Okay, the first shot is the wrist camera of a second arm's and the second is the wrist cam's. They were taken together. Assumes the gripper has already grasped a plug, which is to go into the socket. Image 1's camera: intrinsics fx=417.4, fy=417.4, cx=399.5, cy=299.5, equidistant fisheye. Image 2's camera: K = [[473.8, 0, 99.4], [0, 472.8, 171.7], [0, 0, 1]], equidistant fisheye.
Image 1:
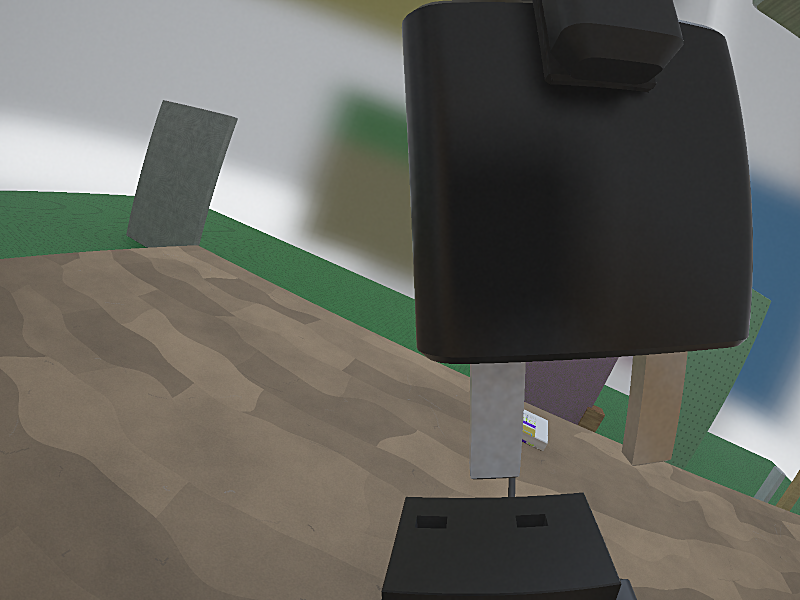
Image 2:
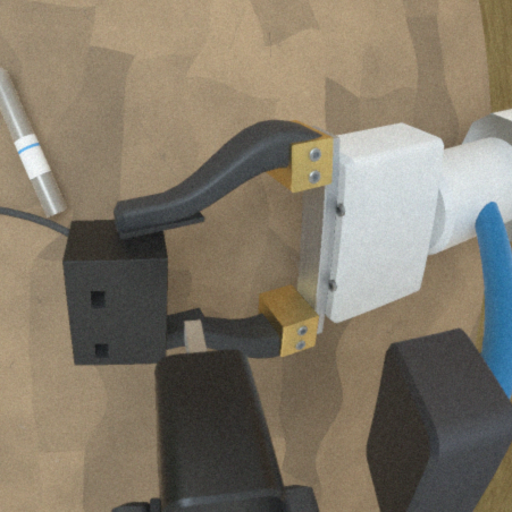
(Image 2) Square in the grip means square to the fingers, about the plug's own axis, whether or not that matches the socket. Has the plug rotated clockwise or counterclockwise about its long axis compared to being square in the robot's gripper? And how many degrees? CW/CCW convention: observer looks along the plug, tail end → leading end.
0.0 degrees
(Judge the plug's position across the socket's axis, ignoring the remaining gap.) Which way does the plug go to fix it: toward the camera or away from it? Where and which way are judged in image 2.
Away from the camera, 10.2 mm.
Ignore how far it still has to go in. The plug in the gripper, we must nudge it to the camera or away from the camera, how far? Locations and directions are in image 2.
Away from the camera, 10.2 mm.
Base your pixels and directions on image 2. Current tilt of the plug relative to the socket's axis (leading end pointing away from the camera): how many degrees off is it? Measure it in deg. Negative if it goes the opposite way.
0.0
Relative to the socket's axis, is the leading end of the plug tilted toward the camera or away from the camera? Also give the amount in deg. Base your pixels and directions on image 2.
0.0 degrees
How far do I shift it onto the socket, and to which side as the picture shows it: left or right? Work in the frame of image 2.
26.4 mm to the left
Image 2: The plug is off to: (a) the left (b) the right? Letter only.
b
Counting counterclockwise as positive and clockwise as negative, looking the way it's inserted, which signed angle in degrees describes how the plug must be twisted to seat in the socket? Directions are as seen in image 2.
-2.0°
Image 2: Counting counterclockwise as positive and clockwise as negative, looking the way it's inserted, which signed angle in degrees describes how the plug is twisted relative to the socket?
2.0°
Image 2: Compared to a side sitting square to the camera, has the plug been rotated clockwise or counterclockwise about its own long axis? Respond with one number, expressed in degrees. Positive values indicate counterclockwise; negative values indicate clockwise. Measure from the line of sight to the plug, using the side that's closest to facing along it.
-7.5
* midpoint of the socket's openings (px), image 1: (481, 522)
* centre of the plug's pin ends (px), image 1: (573, 467)
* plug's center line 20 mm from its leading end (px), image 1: (585, 321)
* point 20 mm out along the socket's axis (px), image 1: (485, 443)
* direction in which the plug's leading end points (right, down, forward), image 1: [0.04, 0.99, 0.13]
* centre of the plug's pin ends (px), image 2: (191, 360)
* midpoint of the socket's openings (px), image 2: (100, 326)
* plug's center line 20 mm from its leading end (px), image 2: (200, 415)
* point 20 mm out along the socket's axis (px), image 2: (97, 367)
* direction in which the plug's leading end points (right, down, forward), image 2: [0.05, -0.34, 0.94]
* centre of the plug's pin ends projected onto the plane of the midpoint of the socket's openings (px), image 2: (180, 297)
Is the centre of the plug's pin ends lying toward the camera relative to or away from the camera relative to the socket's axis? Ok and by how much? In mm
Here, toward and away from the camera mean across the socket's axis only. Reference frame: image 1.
toward, 24.3 mm
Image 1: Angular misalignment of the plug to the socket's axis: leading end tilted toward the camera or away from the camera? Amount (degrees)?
toward, 0.2 degrees
